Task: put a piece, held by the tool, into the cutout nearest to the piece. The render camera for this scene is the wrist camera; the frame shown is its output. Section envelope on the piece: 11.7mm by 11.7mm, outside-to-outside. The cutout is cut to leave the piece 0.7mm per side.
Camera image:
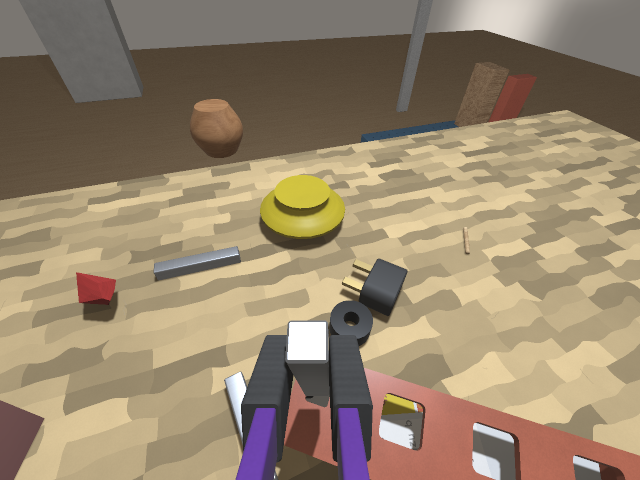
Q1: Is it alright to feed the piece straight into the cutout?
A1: Not yet. Turn the piece 17° clockwise, as seen from its tail end. Then push it straight in.
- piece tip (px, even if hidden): (317, 382)
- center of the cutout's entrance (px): (318, 391)
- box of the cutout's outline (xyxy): [304, 375, 333, 408]
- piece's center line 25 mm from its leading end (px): (314, 372)
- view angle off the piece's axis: 9°
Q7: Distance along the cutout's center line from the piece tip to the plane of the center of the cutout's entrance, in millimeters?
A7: Unclear from nearly end-on: probably 24 to 43 mm. A look from the side would settle it.
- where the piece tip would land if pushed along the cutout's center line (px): (319, 391)
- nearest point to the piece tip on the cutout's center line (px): (316, 382)
